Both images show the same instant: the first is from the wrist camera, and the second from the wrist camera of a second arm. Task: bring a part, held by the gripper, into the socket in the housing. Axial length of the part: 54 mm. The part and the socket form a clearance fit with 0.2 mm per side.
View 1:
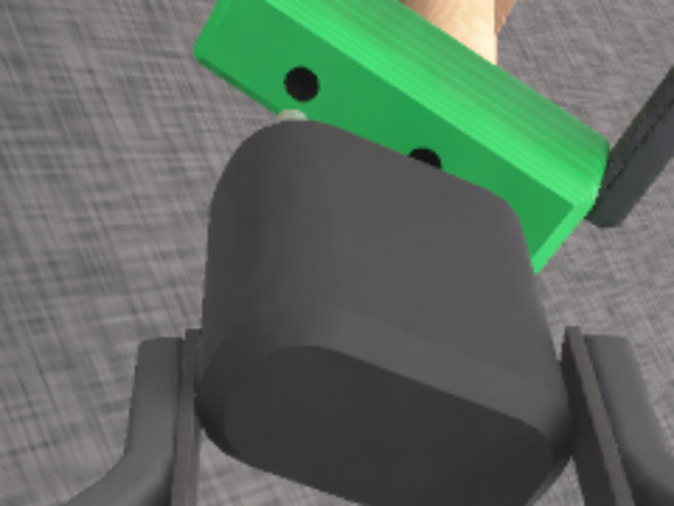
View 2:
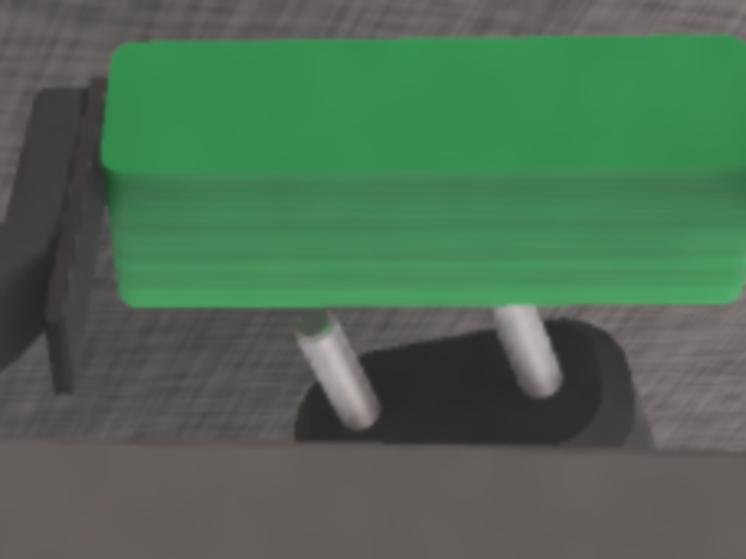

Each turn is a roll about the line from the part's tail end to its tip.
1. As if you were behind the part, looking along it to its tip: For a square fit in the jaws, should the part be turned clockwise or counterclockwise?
counterclockwise
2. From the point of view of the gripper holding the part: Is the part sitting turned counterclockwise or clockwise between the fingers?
clockwise
